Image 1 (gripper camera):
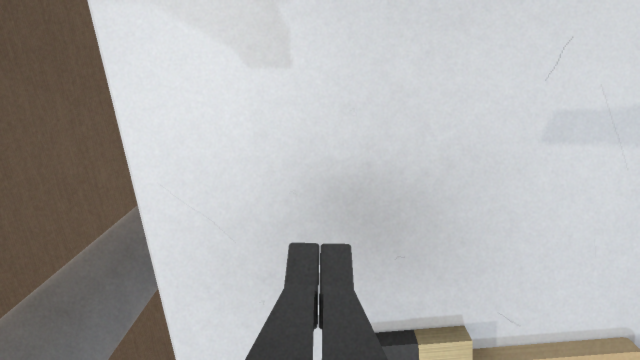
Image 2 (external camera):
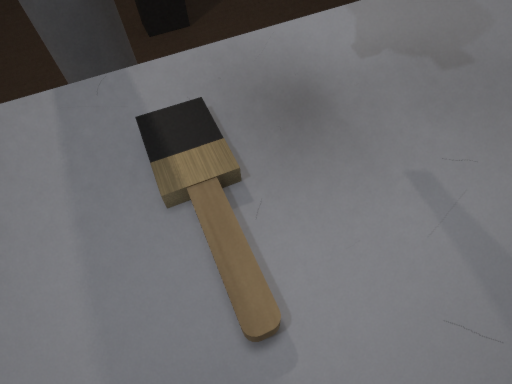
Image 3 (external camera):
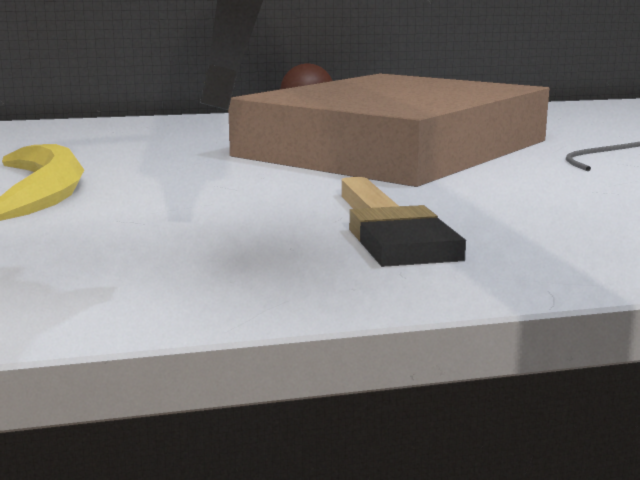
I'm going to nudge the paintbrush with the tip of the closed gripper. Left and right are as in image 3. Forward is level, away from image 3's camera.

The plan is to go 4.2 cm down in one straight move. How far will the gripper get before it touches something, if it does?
All the way
